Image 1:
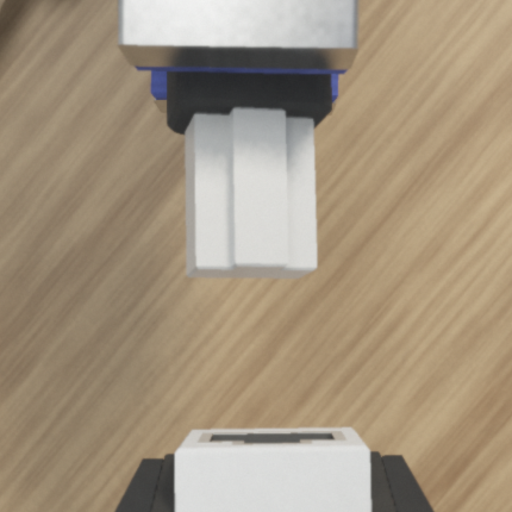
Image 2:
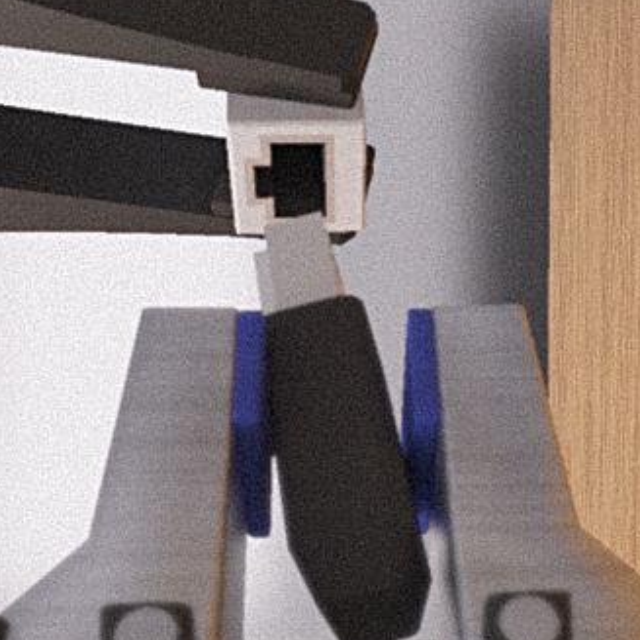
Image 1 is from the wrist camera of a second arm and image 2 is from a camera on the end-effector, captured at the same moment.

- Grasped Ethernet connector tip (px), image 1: (250, 274)
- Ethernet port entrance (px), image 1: (272, 437)
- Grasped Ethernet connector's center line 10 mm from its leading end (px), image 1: (248, 173)
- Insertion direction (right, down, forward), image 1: [0.01, 1.00, -0.02]
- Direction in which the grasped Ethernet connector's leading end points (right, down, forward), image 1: [0.02, 0.99, -0.11]
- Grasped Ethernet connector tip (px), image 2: (304, 254)
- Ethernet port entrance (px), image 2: (299, 181)
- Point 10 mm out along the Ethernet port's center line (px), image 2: (302, 233)
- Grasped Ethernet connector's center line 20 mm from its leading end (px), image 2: (328, 382)
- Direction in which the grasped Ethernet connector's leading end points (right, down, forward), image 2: [-0.20, -0.76, 0.61]
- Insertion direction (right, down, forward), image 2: [-0.12, -0.77, 0.62]
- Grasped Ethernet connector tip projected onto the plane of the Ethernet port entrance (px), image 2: (299, 169)
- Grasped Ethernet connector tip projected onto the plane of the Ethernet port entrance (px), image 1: (252, 437)

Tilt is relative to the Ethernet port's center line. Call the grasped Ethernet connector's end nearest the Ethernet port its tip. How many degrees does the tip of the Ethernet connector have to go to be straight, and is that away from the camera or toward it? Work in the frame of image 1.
5.0°, away from the camera

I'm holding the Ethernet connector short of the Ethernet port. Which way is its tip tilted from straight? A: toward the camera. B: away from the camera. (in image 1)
A

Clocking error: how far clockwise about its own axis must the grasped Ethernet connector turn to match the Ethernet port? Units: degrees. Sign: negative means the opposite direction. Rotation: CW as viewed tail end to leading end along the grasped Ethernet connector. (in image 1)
12.4

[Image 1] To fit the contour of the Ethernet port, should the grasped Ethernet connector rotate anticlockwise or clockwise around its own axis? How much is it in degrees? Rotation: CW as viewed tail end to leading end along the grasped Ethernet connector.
Clockwise, 12.4°

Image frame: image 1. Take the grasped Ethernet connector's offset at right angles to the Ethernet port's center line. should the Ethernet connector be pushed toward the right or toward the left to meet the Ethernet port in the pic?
toward the right

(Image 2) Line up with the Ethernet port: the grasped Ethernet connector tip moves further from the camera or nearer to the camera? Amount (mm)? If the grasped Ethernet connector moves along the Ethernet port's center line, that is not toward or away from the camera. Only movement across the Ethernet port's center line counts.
Further, 2 mm

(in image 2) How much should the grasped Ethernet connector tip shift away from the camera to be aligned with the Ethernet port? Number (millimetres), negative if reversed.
2
